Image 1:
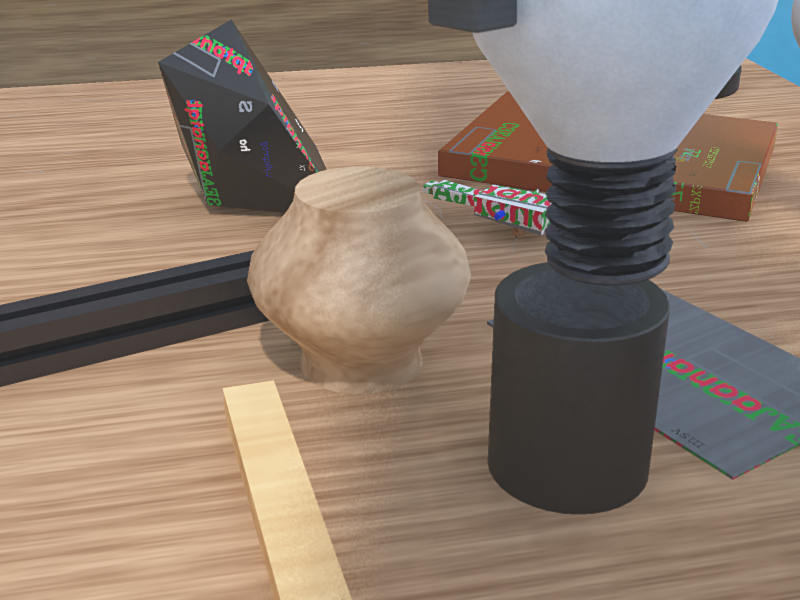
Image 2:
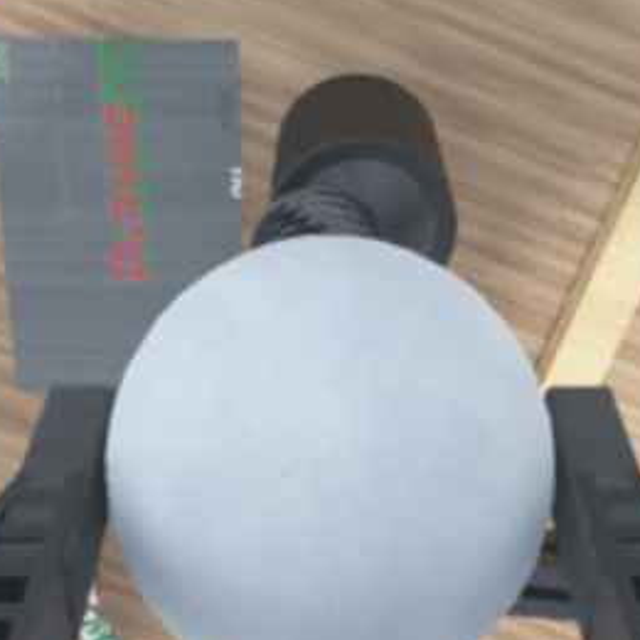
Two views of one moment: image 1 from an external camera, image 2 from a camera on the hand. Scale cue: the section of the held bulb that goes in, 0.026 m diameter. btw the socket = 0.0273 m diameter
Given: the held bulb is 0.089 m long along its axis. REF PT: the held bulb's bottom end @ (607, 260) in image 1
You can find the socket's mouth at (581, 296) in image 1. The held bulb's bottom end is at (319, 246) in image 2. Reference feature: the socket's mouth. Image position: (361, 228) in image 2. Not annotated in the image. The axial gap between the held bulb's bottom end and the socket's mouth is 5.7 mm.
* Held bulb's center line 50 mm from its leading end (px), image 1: (615, 16)
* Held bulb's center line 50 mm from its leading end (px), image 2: (328, 412)
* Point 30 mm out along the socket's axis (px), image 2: (366, 305)
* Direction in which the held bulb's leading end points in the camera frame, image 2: [-0.03, -0.38, 0.92]
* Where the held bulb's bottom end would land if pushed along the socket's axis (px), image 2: (320, 233)
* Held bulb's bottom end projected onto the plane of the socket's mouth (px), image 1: (605, 285)
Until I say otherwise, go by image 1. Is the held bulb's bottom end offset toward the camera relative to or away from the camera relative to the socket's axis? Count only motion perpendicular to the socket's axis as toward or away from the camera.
Away
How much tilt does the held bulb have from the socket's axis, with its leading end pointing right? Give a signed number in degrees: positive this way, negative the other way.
3
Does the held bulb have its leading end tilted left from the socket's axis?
No
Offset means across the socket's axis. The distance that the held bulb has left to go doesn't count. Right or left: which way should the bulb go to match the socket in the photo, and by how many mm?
Left, 4.6 mm
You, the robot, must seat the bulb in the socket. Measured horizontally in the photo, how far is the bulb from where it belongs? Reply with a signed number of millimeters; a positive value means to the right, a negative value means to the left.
+4.6 mm
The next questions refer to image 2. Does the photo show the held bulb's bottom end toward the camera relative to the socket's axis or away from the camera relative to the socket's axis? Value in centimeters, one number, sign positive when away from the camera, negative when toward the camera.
0.09
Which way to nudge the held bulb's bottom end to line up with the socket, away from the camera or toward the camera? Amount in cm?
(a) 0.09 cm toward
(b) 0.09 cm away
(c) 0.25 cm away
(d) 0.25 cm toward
a
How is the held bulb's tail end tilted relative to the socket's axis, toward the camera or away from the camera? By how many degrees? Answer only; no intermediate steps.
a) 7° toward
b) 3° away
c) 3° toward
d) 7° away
b
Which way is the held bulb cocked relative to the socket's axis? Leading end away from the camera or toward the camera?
Toward
